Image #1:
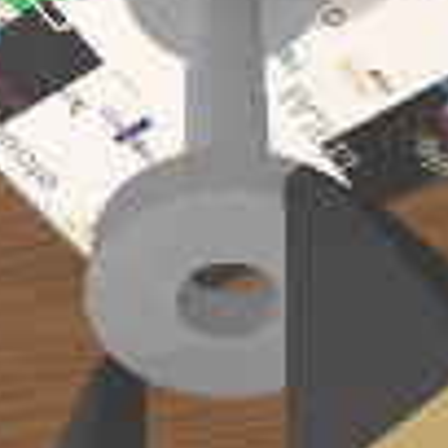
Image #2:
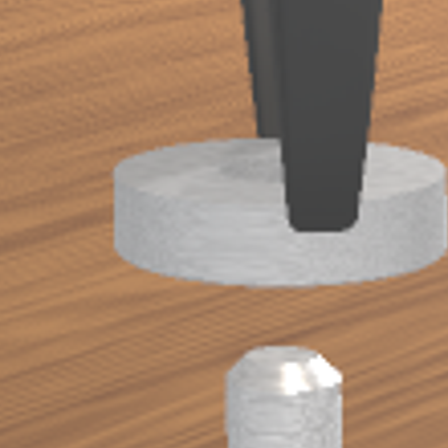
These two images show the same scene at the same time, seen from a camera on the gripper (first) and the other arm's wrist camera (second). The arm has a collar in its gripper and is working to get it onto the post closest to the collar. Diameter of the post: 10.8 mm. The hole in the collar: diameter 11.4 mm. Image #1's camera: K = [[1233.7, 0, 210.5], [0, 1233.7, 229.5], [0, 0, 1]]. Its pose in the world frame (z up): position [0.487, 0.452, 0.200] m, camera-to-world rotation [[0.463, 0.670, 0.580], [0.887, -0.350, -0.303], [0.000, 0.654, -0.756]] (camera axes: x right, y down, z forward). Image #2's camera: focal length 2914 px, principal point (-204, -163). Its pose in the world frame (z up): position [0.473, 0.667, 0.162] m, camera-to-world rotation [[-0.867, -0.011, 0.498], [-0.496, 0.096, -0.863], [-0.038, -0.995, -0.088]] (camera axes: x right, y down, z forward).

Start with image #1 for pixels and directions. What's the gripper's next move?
It's lined up and straight, so slide it straight on.
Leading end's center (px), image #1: (228, 255)
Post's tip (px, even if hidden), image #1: (227, 196)
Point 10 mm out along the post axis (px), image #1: (228, 253)
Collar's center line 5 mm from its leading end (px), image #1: (228, 286)
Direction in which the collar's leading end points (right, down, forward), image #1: [0.00, -0.65, 0.76]
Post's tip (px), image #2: (282, 355)
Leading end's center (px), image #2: (279, 247)
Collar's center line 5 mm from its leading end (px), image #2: (278, 195)
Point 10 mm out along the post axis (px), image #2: (279, 251)
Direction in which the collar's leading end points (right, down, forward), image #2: [0.04, 1.00, 0.09]
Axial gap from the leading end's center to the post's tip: 10.4 mm
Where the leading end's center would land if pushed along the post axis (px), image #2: (282, 355)
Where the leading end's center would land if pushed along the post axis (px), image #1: (227, 196)
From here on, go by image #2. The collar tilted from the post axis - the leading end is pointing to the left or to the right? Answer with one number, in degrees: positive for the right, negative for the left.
0
